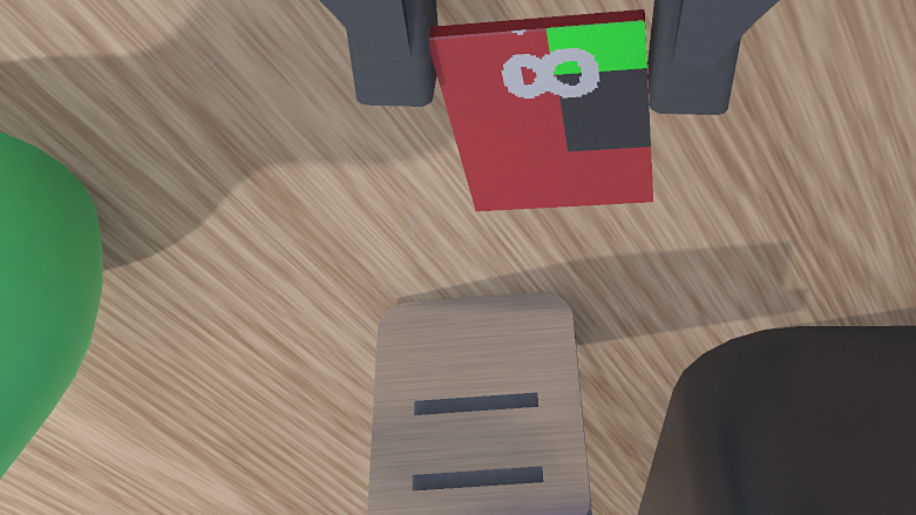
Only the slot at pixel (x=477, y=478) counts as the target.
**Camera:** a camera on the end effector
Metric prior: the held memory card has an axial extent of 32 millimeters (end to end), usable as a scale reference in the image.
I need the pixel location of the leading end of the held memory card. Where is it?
(563, 201)
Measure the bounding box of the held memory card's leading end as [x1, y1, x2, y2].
[476, 190, 653, 212]
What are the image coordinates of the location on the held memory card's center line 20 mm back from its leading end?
(546, 99)
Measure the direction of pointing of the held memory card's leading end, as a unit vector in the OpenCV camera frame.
[0.15, 0.51, 0.84]
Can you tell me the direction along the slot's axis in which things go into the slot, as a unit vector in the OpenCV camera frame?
[0.08, 0.62, 0.78]
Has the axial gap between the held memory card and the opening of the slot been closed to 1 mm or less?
no
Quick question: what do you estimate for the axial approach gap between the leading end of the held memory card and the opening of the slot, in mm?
76
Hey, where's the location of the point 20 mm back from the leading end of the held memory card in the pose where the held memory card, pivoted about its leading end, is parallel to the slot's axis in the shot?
(558, 83)
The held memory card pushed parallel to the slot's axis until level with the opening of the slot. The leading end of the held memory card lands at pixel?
(576, 482)
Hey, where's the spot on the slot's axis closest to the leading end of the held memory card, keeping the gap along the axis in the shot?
(424, 200)
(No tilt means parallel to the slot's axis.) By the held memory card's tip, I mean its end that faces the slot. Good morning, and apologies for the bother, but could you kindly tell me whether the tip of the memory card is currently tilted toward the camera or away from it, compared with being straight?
Away
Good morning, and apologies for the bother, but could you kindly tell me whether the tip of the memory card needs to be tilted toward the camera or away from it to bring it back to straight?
Toward
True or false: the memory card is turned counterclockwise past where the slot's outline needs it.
False
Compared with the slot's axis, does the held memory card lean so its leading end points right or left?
right
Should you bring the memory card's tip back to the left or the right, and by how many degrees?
The left, 4.8°
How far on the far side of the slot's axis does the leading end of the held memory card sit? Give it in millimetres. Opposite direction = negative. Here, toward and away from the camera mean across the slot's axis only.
-3
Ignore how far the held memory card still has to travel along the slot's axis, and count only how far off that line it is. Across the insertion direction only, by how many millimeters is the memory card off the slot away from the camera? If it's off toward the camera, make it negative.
-3 mm
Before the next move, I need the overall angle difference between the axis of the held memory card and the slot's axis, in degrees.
8.3
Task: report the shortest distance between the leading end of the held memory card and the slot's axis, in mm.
19
